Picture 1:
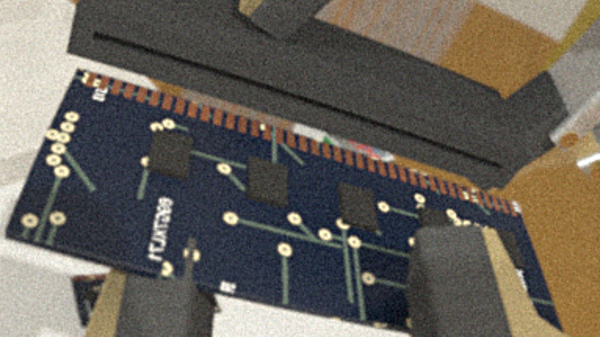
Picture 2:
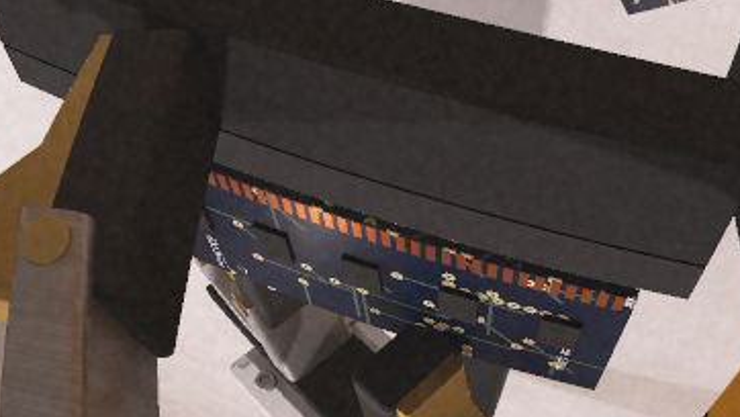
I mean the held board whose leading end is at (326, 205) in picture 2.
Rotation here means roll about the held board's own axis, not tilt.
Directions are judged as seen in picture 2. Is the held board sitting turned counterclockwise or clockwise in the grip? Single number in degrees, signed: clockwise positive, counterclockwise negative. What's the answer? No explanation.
-25
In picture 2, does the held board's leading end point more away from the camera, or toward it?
Toward
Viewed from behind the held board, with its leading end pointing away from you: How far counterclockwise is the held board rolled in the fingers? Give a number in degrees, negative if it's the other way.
-25
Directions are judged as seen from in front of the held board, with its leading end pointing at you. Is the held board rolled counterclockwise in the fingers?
Yes
